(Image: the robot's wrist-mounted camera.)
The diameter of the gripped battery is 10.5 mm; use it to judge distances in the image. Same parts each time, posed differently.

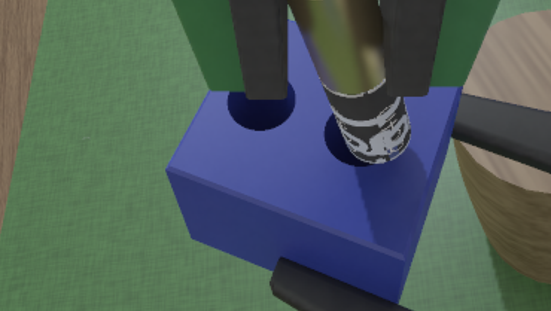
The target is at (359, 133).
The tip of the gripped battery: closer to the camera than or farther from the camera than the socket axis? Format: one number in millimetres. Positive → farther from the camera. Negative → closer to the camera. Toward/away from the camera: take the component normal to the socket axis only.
-1
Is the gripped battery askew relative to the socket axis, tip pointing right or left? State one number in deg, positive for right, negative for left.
11
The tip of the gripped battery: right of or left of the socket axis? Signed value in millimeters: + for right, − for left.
3
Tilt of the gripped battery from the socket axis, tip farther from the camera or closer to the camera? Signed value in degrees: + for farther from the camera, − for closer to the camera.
2
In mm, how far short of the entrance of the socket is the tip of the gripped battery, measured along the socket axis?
3 mm

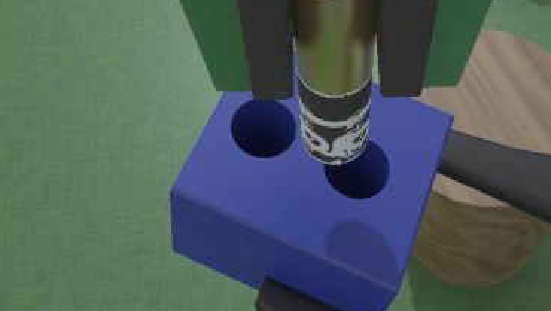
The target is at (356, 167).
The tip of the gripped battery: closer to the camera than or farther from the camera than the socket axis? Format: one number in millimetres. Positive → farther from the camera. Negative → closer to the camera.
-2
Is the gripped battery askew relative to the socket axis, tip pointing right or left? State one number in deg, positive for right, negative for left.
8
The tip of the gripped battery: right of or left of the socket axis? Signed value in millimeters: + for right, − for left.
-5
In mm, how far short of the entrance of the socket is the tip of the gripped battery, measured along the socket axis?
12 mm

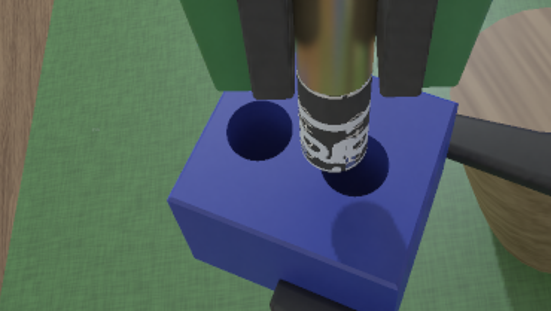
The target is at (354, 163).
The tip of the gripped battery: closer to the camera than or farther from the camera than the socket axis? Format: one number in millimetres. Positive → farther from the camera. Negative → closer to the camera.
-1
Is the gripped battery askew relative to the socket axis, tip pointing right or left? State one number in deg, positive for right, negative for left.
-1
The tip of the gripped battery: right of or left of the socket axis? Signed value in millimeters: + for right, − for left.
-3
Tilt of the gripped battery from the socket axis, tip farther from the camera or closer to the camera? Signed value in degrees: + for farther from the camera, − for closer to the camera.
-3
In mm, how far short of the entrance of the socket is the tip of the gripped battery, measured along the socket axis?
9 mm

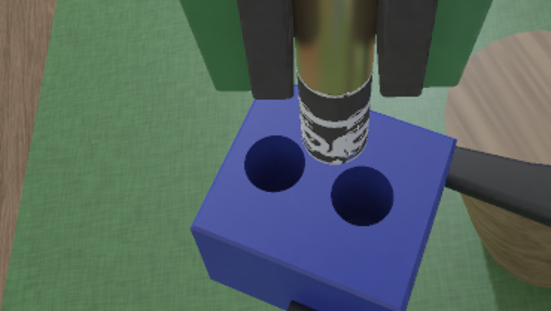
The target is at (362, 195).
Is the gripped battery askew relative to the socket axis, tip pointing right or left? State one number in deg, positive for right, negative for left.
0
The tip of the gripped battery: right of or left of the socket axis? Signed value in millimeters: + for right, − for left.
-5
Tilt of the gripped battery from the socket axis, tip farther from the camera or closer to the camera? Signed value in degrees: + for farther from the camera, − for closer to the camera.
0
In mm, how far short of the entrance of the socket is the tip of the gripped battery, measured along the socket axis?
24 mm

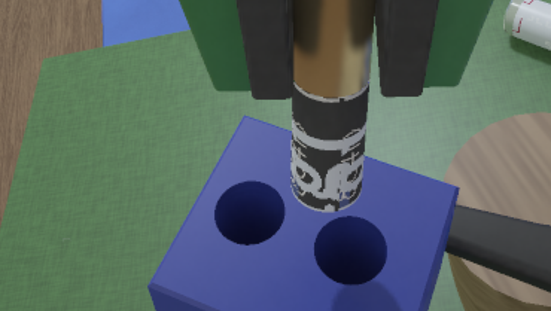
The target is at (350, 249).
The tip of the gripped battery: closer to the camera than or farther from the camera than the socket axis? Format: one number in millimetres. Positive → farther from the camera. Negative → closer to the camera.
4
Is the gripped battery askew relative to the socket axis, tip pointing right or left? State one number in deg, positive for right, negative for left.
-1
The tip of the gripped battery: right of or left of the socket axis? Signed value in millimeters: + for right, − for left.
-4
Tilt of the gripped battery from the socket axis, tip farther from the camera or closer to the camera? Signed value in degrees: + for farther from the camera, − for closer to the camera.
-11
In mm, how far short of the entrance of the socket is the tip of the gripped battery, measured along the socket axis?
12 mm

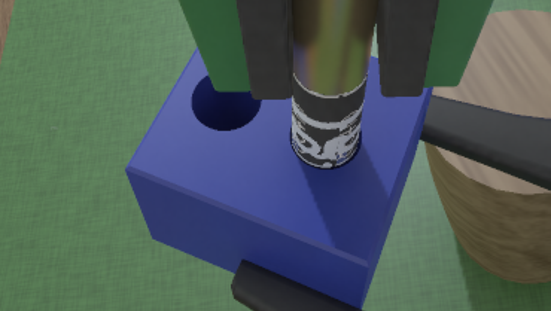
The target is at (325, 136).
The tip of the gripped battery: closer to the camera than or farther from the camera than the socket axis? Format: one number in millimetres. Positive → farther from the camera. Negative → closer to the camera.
0
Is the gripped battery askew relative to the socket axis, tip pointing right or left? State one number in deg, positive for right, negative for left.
0
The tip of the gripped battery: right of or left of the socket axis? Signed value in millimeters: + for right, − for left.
0
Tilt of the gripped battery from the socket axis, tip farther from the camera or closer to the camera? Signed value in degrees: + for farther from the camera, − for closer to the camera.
0
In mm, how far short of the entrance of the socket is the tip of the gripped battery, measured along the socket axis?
0 mm

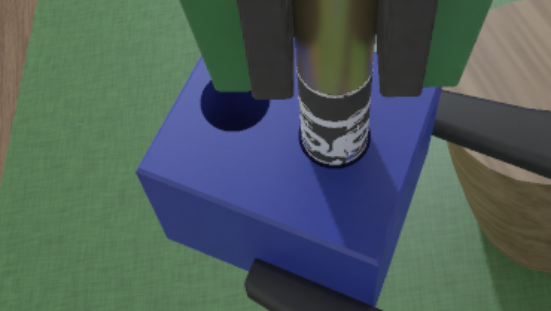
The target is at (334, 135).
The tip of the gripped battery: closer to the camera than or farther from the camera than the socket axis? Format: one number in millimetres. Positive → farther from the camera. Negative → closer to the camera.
0
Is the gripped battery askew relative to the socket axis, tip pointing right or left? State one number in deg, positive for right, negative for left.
0
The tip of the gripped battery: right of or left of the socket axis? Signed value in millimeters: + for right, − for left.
0
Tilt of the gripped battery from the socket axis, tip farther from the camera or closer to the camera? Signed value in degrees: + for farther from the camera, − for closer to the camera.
0
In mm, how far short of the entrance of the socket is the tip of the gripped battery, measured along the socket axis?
0 mm

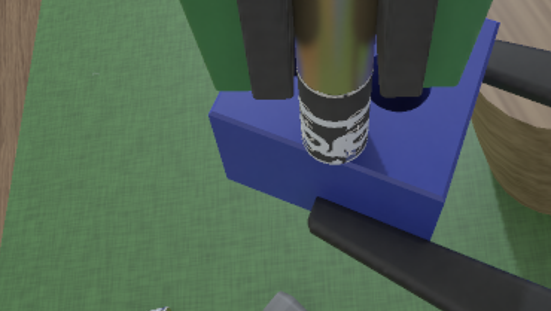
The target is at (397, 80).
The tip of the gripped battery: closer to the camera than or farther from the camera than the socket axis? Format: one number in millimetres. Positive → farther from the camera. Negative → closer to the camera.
-11
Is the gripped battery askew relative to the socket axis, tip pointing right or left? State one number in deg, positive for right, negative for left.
1
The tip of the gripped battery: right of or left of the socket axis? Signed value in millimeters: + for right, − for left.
-9
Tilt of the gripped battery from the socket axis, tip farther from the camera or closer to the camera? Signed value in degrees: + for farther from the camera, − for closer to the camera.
-3
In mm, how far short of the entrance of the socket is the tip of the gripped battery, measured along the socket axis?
0 mm
